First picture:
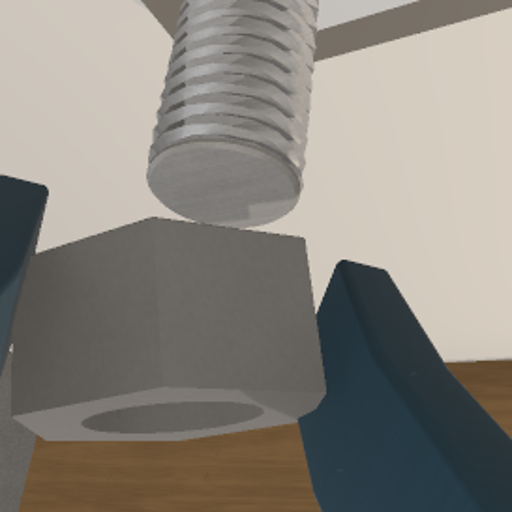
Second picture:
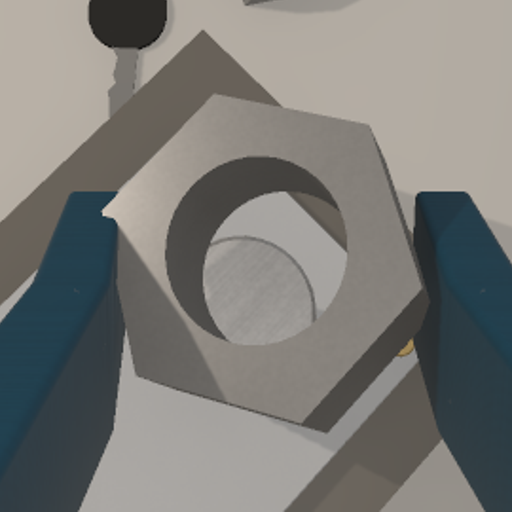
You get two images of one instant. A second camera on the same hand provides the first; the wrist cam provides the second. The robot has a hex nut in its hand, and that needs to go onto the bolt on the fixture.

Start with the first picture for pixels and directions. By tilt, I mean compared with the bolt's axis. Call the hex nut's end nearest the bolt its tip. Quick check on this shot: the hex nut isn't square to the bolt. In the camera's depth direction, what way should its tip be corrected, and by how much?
Away from the camera, 6.7°
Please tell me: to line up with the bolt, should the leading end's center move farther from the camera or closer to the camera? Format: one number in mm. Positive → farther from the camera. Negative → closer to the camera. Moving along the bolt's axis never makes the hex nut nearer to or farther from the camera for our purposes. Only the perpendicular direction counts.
-3.2
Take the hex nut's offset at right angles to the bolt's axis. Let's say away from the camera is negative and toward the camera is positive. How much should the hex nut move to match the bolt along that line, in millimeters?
+3.2 mm
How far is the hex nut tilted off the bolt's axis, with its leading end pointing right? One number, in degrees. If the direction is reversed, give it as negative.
-13.1
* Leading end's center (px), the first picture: [163, 274]
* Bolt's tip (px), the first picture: [221, 191]
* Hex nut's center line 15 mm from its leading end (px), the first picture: [170, 378]
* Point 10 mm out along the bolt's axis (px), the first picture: [213, 249]
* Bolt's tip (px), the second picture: [242, 311]
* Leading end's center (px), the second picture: [284, 274]
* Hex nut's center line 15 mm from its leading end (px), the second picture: [263, 255]
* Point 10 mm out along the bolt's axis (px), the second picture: [244, 306]
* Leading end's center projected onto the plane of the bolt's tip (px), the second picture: [279, 283]
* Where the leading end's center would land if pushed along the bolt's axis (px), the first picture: [178, 195]
